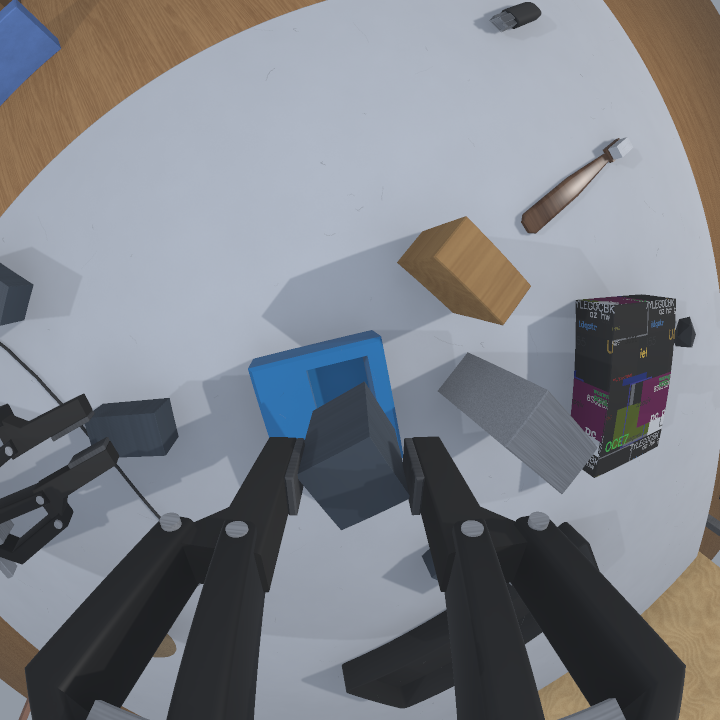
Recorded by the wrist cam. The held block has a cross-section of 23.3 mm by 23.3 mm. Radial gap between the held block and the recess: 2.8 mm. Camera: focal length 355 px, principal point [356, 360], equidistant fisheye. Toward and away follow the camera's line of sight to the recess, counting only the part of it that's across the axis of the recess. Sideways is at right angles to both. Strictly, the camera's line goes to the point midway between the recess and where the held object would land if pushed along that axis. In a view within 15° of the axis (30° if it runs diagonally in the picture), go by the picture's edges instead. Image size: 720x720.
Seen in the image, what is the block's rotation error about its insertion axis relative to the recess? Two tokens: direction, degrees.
anticlockwise 19
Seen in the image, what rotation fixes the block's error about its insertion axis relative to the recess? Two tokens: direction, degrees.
clockwise 19
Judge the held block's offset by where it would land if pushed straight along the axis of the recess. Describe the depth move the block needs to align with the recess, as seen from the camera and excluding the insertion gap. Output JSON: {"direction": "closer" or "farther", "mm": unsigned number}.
{"direction": "closer", "mm": 2.0}
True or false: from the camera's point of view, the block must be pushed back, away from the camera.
False
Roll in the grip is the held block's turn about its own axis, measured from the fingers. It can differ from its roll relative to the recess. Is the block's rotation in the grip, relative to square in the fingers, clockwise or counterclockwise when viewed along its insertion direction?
Counterclockwise
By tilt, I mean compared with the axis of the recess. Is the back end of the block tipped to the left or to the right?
left
